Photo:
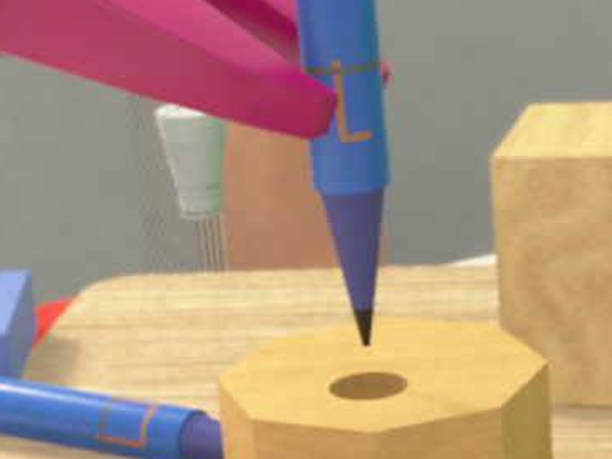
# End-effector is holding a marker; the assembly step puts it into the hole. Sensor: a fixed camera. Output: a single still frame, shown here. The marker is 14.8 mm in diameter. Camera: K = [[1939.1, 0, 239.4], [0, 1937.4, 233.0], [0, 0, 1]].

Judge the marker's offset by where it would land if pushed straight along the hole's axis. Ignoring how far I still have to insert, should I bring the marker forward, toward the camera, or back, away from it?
I should bring it forward.
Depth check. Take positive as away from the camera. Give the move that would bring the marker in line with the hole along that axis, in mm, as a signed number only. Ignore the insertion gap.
-4
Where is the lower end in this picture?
(366, 345)
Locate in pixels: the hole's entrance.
(368, 386)
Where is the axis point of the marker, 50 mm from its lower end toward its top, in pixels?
(343, 93)
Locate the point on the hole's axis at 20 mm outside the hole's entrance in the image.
(360, 287)
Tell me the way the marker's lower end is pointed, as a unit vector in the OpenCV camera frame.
[0.10, 0.96, 0.26]
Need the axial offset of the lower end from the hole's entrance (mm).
7 mm
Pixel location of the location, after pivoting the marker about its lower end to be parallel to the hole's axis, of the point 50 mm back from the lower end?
(346, 93)
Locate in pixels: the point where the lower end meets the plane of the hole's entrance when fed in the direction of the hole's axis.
(369, 377)
